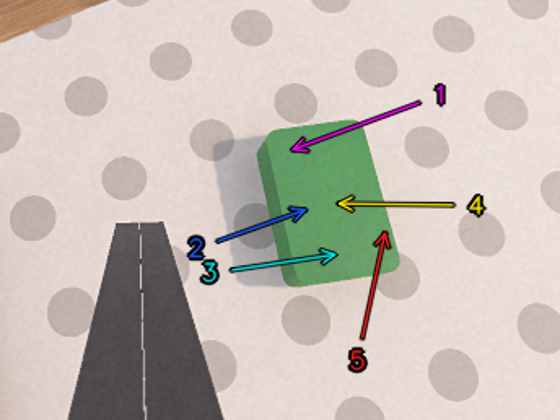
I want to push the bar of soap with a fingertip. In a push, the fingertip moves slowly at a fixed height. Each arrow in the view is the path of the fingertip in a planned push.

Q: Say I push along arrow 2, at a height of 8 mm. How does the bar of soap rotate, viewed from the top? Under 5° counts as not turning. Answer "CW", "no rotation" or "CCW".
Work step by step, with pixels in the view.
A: The push goes from (217, 241) to (304, 210).
In the view, it goes mostly right.
The center of mass is at (323, 203).
The push's line passes through the center of mass.
Pushing right, through the center of mass, slides it with almost no turn.
Answer: no rotation
